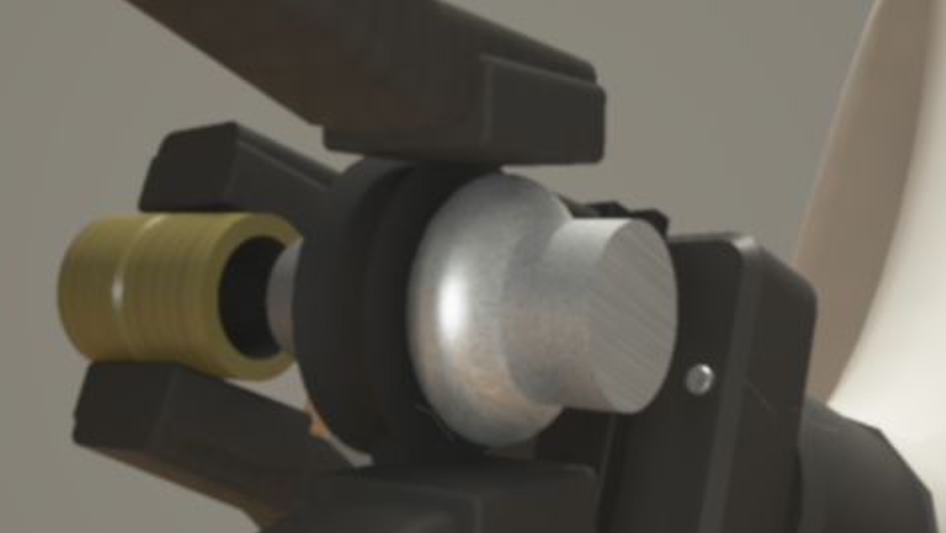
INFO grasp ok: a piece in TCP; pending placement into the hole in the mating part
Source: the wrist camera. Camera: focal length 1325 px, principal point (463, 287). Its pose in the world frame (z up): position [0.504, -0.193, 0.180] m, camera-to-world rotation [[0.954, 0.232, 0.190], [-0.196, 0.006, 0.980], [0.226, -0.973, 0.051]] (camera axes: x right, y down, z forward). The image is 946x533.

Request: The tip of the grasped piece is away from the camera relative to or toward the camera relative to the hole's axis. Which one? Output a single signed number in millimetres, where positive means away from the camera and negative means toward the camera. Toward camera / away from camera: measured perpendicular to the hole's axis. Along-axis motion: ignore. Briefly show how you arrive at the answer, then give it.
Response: Tip at (309, 299), hole at (262, 297)
Gap along the axis ≈ 10.0 mm
Pushed straight in, it lands at (249, 297)
Its miss has a component of 13.1 px toward the camera
Scale that way ≈ 5.44 px/mm
Offset = 13.1 / 5.44 = 2.4 mm
So: -2.4
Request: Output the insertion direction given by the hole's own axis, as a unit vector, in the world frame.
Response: [-0.69, 0.72, -0.13]
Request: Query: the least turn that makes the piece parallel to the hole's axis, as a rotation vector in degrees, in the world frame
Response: [0, 0, 0]
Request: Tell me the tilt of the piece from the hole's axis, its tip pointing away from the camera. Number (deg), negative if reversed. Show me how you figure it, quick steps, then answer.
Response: Tip at (309, 299)
30 mm back along its center line: (516, 310)
If it were straight, that would be at (516, 308)
The difference has a component of 0.1 px away from the camera
At about 4.84 px/mm, that's 0.1 / 4.84 = 0.0 mm
Its tail end leans asin(0.0 / 30) = 0° that way
So: 0
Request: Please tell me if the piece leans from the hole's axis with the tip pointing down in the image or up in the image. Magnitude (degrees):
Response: 0 deg
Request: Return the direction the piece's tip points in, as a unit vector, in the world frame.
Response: [-0.69, 0.72, -0.13]
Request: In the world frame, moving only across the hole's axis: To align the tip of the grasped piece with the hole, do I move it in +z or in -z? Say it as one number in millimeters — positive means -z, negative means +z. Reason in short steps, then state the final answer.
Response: Move down in the image ≈ 0.0 mm, along [0.19, 0.00, -0.98]
Move away from the camera ≈ 2.4 mm, along [0.70, 0.70, 0.13]
z: 0.0 × -0.98 + 2.4 × 0.13 = 0.3 mm
So: -0.3
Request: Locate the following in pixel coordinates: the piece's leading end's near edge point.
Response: (266, 297)
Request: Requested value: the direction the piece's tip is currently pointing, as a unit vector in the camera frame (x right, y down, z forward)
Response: [-0.82, -0.03, 0.57]
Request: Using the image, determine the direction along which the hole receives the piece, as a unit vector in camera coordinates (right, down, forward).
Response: [-0.82, -0.03, 0.57]
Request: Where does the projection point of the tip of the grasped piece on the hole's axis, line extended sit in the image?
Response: (321, 300)
